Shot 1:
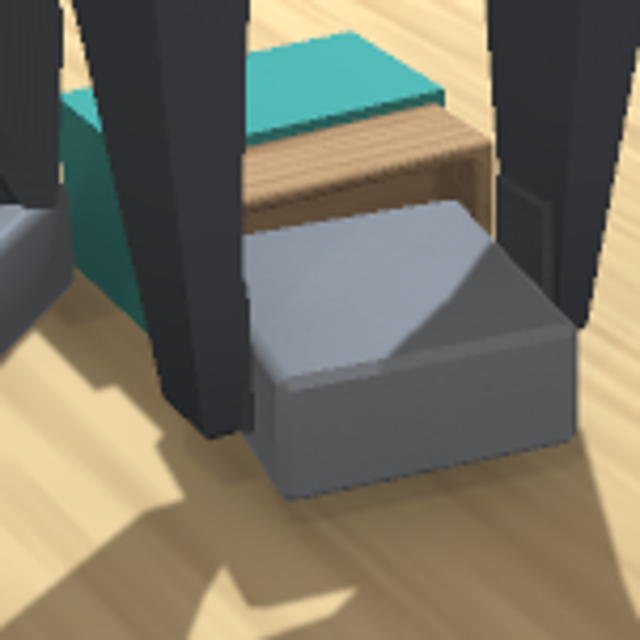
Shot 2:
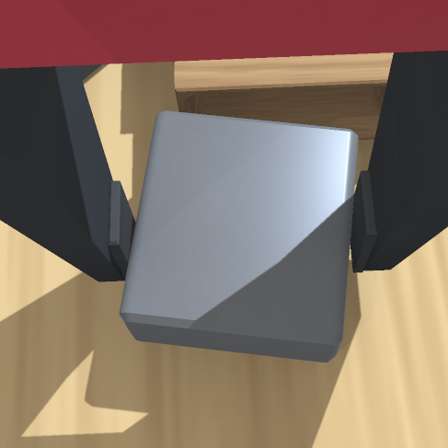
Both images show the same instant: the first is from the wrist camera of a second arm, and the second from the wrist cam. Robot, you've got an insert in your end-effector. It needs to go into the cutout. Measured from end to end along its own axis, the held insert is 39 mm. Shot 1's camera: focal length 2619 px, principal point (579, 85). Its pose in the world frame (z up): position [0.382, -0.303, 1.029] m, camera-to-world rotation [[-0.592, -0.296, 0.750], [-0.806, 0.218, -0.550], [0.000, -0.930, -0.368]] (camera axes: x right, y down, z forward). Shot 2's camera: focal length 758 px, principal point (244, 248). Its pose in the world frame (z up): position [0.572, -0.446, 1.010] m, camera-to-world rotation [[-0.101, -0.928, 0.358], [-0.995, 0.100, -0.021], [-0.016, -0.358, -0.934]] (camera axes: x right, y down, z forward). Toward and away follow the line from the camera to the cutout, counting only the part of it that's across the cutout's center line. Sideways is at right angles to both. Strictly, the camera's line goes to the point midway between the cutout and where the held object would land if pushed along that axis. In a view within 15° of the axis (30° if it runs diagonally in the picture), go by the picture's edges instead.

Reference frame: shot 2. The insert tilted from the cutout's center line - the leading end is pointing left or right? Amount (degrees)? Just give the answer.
Right, 9.1°
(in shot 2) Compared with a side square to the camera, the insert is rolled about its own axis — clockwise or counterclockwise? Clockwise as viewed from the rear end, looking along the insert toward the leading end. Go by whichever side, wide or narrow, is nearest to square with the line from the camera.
Counterclockwise
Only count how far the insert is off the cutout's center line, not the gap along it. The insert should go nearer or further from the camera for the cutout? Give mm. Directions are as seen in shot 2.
Further, 1 mm.
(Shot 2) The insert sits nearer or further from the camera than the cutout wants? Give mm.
Nearer, 1 mm.
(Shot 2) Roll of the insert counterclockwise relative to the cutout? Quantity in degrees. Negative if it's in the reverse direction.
-0.2
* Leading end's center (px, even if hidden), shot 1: (324, 274)
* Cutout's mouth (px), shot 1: (355, 251)
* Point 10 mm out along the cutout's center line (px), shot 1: (392, 280)
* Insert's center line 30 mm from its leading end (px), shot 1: (406, 379)
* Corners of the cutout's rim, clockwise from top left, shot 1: (219, 225), (479, 160), (481, 276), (225, 346)
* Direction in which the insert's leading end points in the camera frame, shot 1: [-0.40, -0.34, 0.85]
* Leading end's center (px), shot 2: (256, 137)
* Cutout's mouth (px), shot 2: (291, 116)
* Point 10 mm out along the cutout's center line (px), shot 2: (294, 163)
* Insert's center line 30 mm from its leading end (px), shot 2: (236, 290)
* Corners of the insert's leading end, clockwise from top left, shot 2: (162, 110), (352, 129), (344, 163), (170, 145)
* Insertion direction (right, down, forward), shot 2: [-0.04, -0.93, 0.36]
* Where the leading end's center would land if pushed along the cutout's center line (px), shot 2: (255, 117)
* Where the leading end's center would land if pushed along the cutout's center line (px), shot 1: (308, 261)
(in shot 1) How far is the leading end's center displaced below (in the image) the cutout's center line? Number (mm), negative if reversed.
+5
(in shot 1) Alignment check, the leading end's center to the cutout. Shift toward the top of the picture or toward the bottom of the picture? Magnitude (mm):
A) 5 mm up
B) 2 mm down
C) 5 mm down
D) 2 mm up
A
